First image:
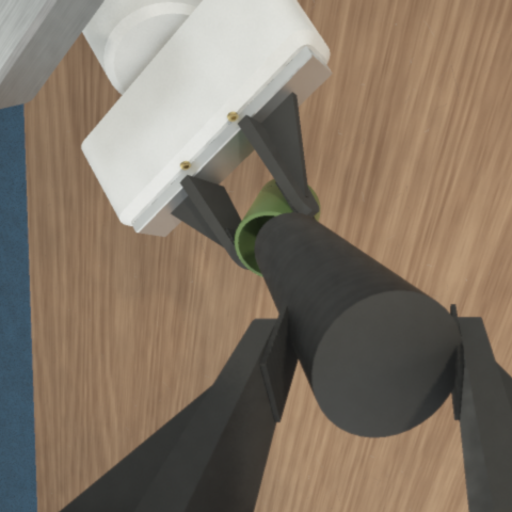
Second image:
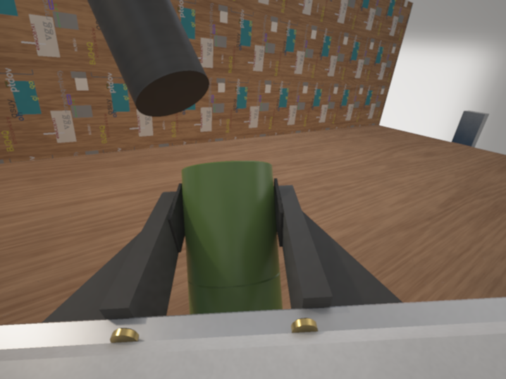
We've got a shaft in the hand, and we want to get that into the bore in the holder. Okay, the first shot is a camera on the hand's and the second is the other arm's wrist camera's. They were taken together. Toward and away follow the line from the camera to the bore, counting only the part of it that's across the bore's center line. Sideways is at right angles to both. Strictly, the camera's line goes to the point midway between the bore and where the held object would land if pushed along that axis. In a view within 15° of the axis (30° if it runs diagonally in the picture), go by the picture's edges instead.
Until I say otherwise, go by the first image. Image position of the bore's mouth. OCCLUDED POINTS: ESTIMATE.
(273, 247)
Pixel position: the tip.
(294, 250)
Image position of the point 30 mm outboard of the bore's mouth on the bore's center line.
(260, 279)
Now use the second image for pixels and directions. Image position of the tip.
(174, 95)
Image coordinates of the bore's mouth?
(227, 168)
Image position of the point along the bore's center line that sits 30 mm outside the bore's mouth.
(222, 88)
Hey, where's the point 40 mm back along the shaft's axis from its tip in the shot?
(132, 6)
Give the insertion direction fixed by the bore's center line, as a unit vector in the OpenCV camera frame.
[0.07, 1.00, -0.05]
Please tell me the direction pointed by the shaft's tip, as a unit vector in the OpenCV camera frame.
[0.43, 0.90, -0.08]
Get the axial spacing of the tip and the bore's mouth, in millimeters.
28.8 mm
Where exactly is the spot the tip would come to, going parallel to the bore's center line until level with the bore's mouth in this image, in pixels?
(178, 171)
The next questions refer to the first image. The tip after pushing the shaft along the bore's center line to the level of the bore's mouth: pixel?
(302, 222)
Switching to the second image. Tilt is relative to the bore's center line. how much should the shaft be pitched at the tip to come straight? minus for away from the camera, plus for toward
-6°
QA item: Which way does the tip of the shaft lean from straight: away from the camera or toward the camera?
The tip leans 6° toward the camera.
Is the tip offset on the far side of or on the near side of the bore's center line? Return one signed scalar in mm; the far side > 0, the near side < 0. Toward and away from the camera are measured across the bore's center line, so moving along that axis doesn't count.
3.6
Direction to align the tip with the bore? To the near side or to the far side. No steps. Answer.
near side
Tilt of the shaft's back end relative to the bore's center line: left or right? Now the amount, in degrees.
left, 21°
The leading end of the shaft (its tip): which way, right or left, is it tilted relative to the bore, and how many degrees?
Right, 21°
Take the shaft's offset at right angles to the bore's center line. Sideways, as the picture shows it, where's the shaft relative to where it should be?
Too far left
